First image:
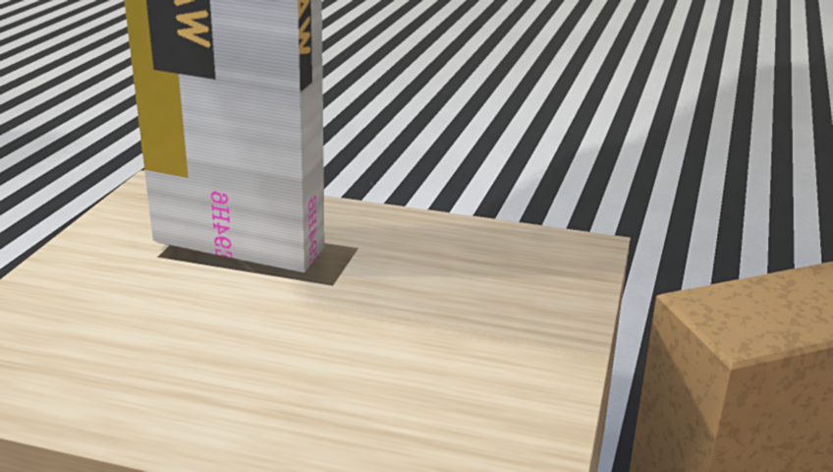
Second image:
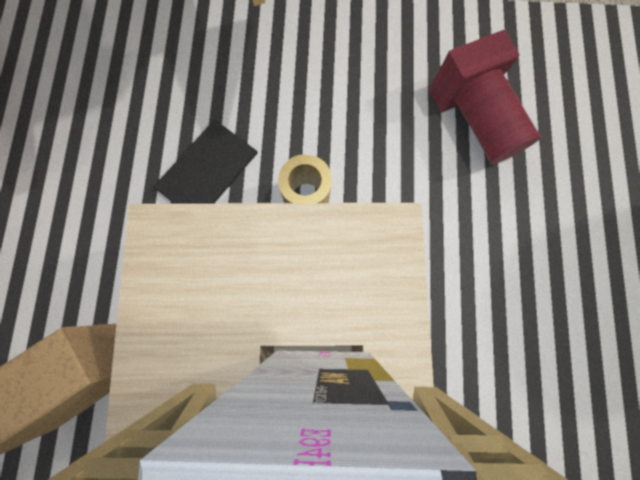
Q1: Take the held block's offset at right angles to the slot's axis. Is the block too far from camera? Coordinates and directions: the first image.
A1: Yes

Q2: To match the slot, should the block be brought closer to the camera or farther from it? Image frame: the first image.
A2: Closer

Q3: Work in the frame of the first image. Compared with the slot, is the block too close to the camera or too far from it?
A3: Too far

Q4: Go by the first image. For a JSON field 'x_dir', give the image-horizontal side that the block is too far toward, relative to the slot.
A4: left

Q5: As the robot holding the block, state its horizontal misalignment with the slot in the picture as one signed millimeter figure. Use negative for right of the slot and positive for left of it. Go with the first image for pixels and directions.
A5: +2.8 mm

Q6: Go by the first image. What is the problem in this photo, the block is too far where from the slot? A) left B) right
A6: A

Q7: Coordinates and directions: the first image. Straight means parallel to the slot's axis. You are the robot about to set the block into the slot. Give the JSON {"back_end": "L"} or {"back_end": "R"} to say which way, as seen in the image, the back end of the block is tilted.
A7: {"back_end": "R"}

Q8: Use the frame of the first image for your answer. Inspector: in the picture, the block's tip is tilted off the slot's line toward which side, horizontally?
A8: Left
